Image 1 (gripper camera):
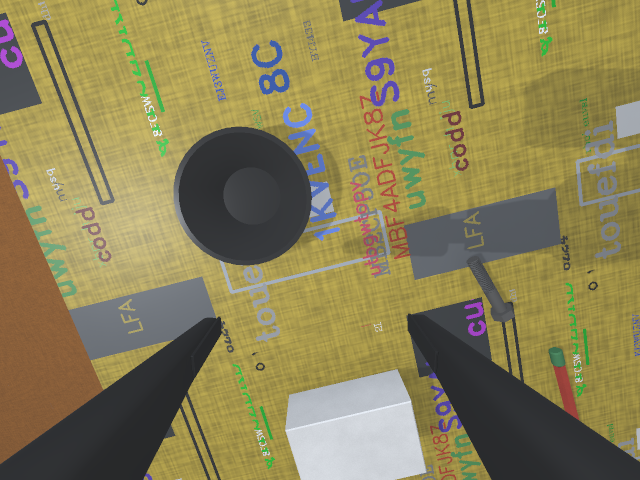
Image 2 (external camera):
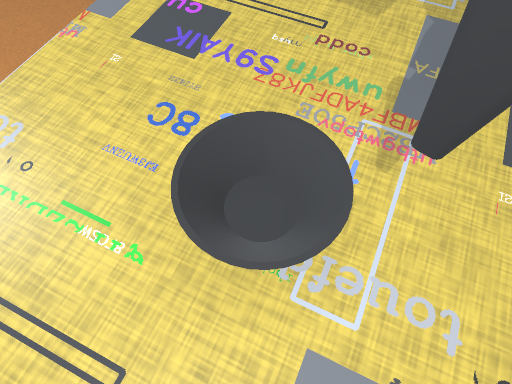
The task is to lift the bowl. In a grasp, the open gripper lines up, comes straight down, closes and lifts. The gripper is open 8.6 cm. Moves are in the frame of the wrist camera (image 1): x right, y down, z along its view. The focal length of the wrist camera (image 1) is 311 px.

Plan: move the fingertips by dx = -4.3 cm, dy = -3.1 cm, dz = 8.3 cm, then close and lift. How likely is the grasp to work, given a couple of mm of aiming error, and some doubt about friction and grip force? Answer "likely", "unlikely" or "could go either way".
unlikely

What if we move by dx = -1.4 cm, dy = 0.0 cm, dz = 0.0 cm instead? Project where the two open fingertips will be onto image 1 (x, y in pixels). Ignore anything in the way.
[191, 325] and [378, 322]

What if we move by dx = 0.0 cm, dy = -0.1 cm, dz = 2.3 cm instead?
[235, 310] and [395, 308]

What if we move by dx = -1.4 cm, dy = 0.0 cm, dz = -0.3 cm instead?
[187, 326] and [378, 323]

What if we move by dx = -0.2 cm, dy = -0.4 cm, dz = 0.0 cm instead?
[217, 315] and [403, 312]

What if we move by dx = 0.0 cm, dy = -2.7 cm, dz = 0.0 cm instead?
[221, 265] and [407, 263]

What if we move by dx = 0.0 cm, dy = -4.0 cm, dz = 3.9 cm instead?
[242, 238] and [388, 237]

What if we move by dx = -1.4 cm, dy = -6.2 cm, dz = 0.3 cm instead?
[194, 191] and [377, 190]

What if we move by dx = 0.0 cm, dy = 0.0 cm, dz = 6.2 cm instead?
[251, 298] and [381, 296]
